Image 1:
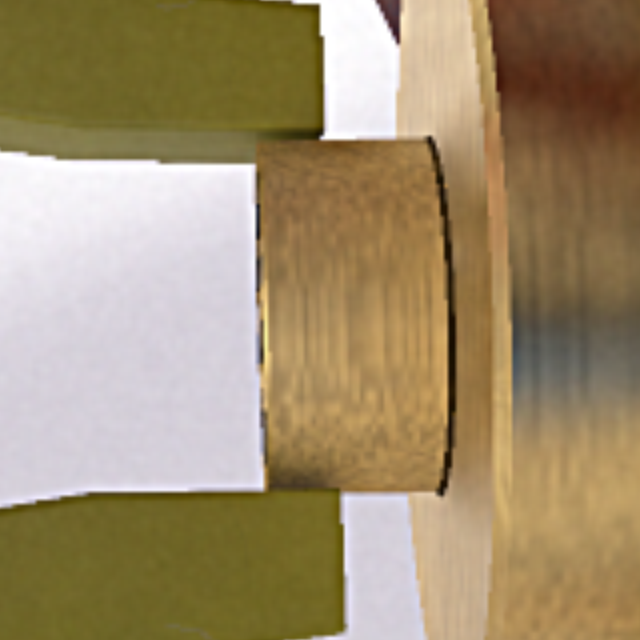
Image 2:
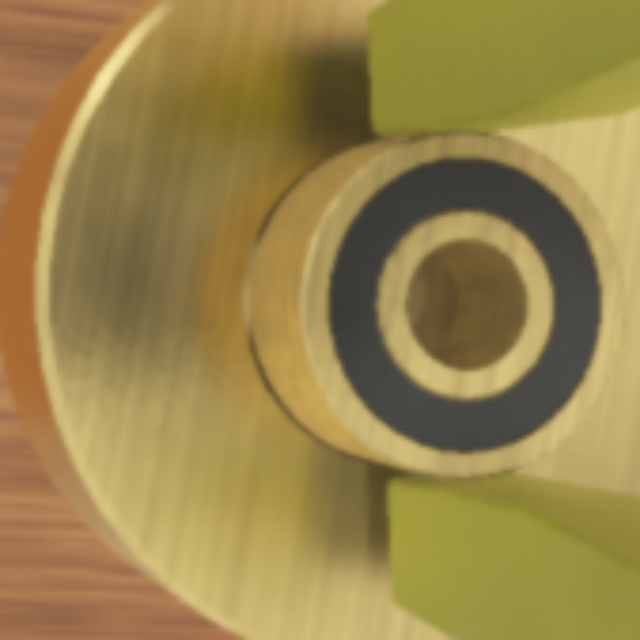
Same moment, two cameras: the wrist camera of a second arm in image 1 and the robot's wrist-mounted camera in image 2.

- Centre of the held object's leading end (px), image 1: (426, 313)
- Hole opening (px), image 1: (433, 314)
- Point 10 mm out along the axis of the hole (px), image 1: (297, 318)
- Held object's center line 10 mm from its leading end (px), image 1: (290, 317)
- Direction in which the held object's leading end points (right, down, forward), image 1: [1.00, -0.03, 0.01]
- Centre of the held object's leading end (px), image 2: (402, 301)
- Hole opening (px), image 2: (399, 302)
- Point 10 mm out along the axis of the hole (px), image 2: (451, 305)
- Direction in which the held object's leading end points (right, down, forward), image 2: [-0.22, 0.03, 0.97]
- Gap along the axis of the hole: 0.5 mm
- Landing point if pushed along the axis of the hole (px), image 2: (399, 301)
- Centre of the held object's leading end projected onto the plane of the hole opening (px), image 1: (433, 313)
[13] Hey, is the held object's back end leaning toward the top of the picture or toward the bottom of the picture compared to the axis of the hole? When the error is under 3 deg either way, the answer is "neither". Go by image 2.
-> neither
